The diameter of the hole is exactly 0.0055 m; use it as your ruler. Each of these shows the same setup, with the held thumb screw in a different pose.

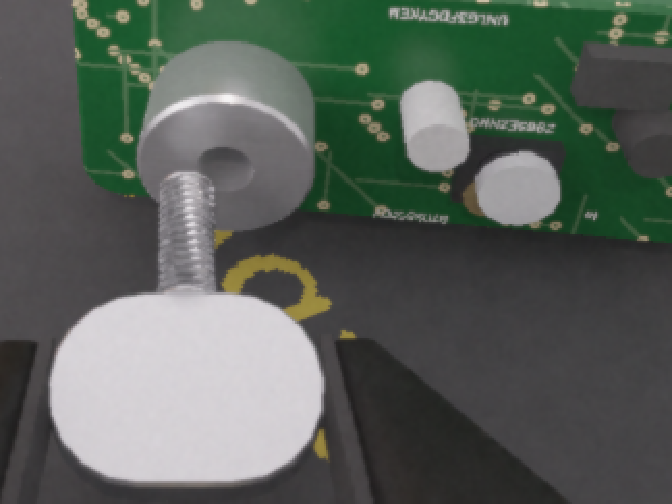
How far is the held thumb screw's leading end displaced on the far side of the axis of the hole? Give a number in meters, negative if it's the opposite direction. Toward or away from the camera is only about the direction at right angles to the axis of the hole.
-0.0003
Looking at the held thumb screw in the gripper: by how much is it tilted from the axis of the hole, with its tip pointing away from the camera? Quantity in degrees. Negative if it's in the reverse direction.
-11
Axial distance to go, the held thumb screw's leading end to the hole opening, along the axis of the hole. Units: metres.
0.0034 m

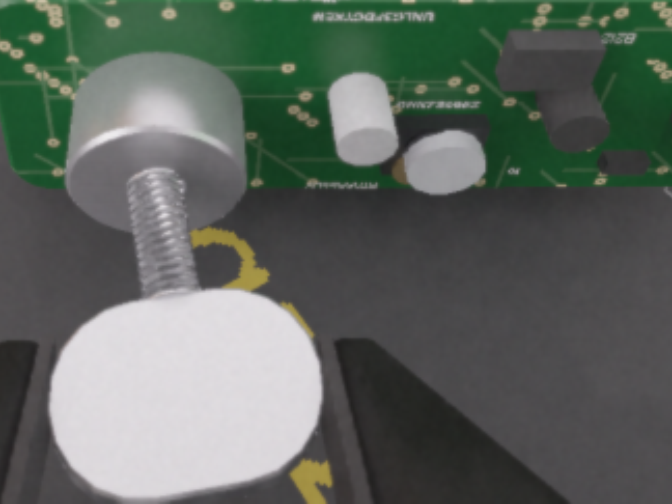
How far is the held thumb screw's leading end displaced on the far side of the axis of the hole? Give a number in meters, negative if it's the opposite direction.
-0.0028
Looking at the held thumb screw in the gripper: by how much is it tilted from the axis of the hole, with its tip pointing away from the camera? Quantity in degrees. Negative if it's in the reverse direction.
-5
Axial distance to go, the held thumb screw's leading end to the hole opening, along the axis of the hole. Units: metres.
0.0015 m

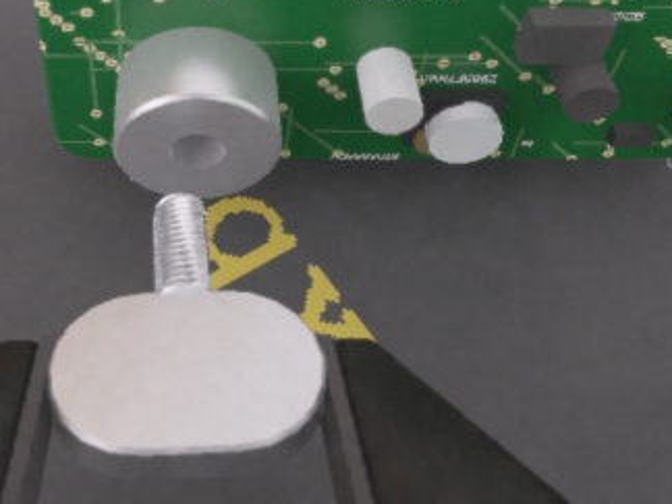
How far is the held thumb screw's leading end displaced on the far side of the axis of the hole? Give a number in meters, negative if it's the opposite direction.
0.0002
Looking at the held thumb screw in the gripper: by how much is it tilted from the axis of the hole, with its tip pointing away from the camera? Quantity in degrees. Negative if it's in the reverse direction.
15
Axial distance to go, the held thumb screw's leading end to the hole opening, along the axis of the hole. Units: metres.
0.0069 m

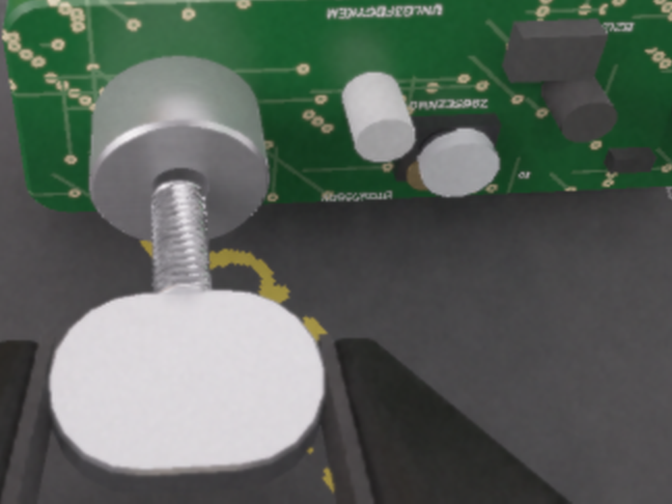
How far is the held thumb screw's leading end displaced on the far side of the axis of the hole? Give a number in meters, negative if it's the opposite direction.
0.0001
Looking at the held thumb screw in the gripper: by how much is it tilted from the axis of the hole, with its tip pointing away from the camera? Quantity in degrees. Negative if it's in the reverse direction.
0
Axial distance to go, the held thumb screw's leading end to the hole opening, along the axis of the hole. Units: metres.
0.0011 m

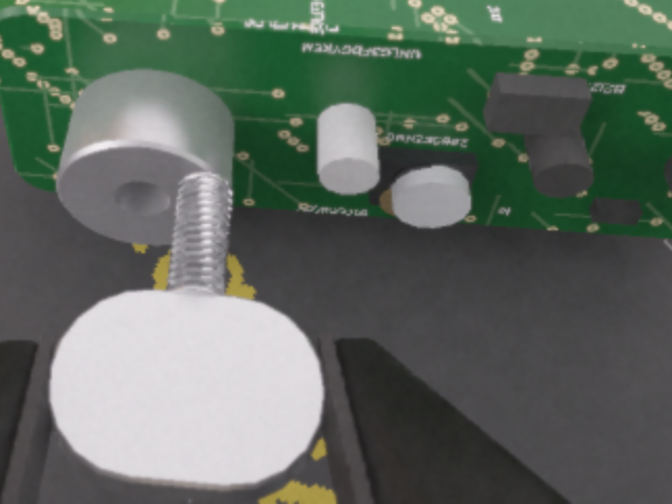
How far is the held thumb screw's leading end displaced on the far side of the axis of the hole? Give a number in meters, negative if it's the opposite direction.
-0.0055
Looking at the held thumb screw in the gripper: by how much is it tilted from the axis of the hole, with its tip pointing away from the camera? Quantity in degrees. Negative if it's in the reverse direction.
0
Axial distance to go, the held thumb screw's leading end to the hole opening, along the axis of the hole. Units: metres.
0.0018 m

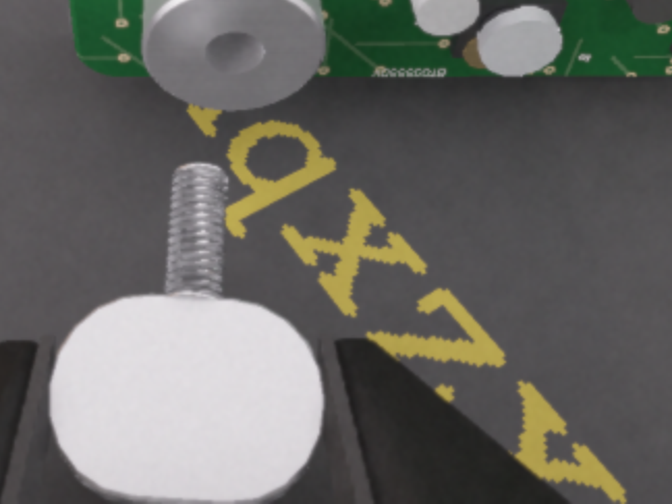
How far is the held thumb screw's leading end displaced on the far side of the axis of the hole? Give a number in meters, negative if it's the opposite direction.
0.0057
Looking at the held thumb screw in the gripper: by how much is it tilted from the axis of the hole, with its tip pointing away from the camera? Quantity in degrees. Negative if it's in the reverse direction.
-10
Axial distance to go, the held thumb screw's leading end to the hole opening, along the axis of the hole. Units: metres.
0.0093 m

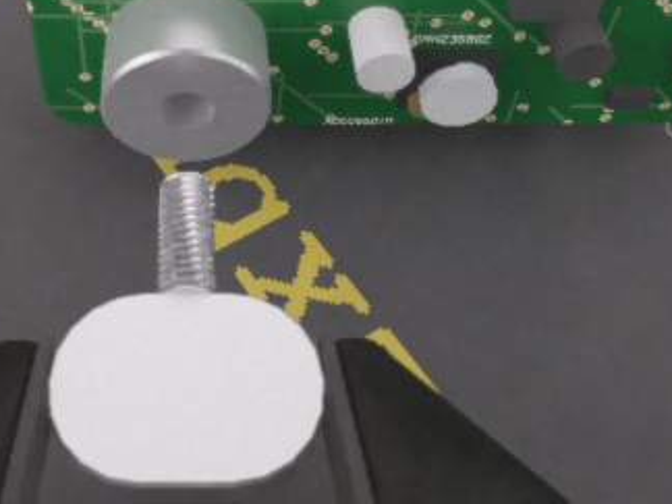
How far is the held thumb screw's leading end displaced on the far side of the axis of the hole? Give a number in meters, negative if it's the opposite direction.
0.0000
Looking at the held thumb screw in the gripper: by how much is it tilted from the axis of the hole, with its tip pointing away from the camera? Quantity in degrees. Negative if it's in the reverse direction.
0
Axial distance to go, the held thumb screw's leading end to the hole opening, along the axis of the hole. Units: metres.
0.0089 m

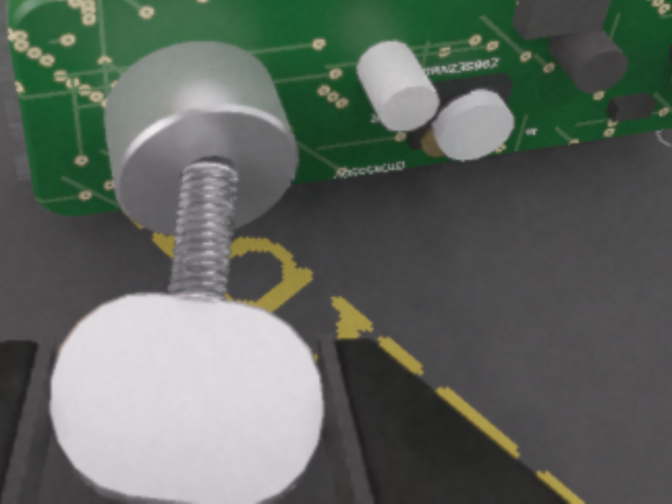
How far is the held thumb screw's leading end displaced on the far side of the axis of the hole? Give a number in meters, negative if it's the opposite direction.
-0.0017
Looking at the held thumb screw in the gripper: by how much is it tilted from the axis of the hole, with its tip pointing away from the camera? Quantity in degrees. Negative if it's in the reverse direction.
-16
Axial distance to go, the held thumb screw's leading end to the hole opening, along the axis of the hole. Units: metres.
0.0011 m
